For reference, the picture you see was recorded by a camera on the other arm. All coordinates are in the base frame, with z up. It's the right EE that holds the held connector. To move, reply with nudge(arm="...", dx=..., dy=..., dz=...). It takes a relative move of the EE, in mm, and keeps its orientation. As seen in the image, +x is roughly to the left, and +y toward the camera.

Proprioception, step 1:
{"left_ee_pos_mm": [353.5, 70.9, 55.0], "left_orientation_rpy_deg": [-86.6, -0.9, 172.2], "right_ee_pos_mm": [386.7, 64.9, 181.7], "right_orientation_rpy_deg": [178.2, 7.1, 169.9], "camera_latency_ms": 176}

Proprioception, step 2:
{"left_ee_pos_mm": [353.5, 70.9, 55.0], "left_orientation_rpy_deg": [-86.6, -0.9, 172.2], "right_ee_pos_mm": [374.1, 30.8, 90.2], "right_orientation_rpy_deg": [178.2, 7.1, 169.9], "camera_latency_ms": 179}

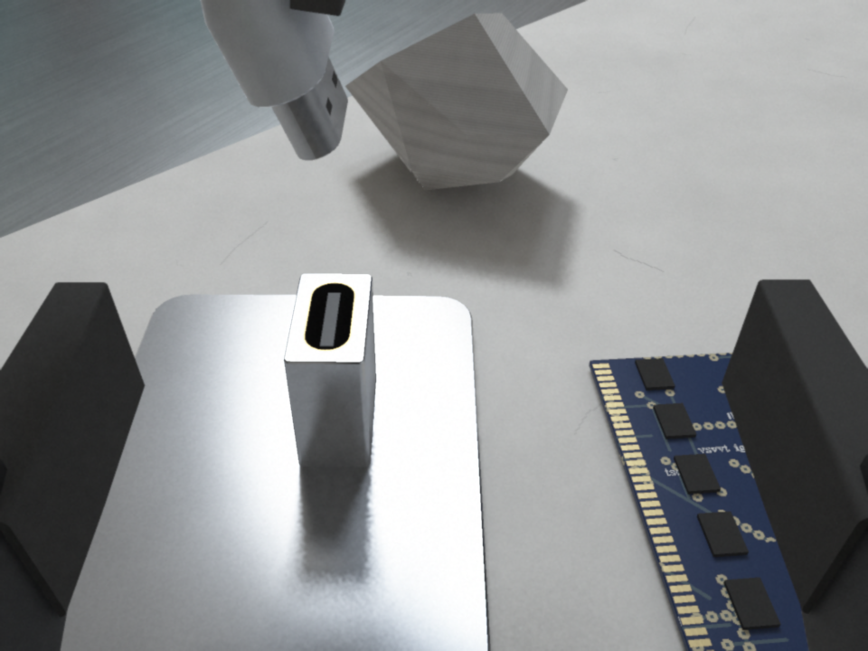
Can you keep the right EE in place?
nudge(arm="right", dx=0.0, dy=0.0, dz=0.0)
